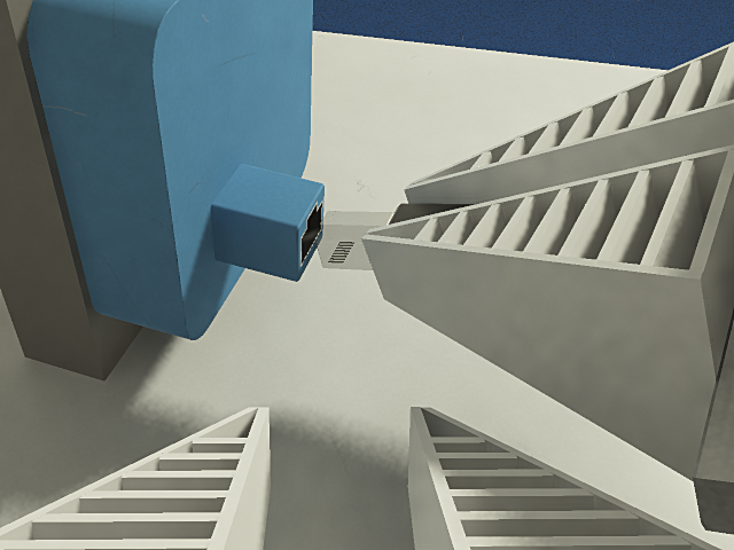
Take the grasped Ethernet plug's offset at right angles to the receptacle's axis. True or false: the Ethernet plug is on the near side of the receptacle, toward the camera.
False

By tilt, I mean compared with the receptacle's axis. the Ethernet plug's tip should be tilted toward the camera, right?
yes

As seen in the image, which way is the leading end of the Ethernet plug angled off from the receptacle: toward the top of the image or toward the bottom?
bottom

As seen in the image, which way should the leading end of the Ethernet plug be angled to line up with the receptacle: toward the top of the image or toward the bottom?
top

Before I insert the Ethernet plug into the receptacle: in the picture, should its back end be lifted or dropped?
Dropped
